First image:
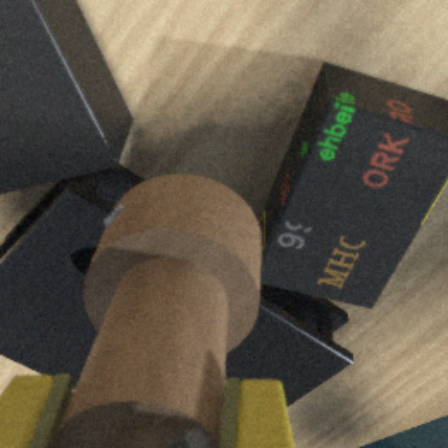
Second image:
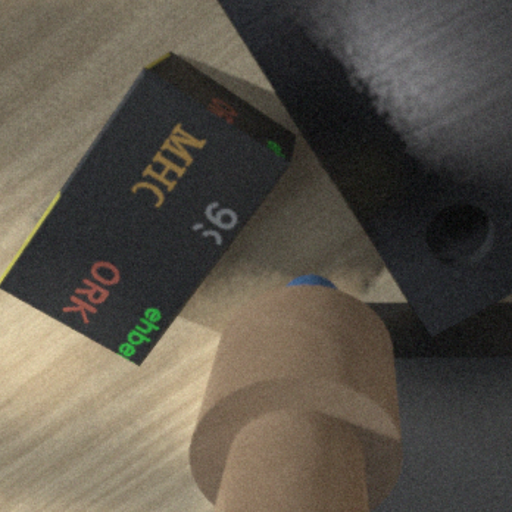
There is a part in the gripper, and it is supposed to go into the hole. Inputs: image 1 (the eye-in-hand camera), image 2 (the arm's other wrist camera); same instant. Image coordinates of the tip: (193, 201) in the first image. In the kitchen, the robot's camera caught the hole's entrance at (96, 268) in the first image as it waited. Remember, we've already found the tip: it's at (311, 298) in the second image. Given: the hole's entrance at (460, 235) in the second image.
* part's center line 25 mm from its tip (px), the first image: (179, 267)
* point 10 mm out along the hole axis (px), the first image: (87, 297)
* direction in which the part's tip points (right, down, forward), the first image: [-0.02, -0.47, 0.88]
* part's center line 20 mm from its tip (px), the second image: (304, 376)
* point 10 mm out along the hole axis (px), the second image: (471, 261)
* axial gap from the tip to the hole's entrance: 1.0 mm
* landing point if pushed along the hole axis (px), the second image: (311, 296)
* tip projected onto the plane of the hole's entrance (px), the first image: (193, 198)
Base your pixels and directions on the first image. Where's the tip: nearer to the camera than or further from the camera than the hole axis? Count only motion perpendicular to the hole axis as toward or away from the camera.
nearer
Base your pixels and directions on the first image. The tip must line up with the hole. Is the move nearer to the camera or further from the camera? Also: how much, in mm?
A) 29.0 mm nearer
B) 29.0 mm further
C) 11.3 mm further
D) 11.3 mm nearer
B
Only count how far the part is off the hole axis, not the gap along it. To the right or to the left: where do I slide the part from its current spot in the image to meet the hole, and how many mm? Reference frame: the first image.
To the left, 18.7 mm
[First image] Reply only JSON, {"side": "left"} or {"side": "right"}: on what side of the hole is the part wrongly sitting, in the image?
{"side": "right"}
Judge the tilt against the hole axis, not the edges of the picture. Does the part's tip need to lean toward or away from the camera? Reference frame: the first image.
It needs to lean toward the camera.
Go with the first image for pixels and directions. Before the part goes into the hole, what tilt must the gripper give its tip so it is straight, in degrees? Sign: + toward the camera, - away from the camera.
+5.9°
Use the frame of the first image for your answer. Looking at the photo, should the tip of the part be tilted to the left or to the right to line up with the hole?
To the left.
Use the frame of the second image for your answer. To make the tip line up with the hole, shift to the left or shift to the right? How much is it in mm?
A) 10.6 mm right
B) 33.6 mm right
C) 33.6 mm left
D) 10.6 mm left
B
